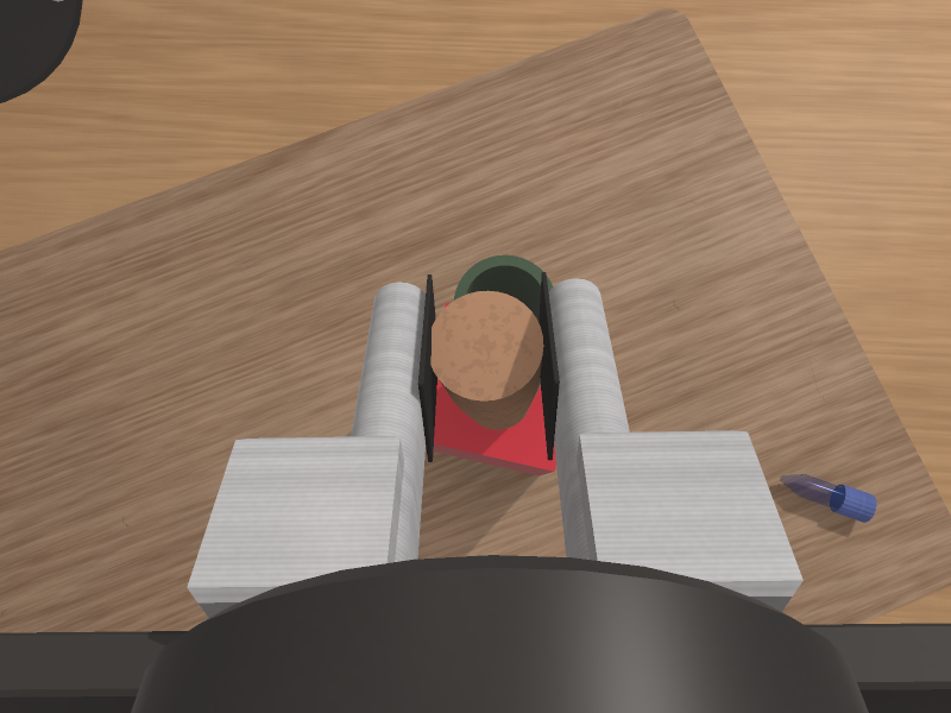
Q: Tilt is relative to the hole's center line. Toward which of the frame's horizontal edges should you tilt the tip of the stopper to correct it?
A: Toward the top edge
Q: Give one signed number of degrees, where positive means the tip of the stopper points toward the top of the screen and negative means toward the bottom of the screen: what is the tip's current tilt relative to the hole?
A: -6
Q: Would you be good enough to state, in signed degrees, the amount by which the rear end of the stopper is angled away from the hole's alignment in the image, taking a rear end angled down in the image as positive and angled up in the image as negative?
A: -6°
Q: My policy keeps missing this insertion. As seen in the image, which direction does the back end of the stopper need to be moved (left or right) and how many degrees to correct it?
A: Right, 4 degrees
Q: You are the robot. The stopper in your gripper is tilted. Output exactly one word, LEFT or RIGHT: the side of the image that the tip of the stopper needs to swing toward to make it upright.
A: LEFT
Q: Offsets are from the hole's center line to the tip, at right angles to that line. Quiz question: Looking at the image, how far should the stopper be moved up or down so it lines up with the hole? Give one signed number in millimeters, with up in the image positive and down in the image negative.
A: +19 mm
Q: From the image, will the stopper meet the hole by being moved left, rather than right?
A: No
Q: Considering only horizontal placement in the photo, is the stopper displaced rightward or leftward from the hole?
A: It's displaced leftward.
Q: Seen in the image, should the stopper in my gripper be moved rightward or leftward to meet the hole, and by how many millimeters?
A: Rightward, 2 mm
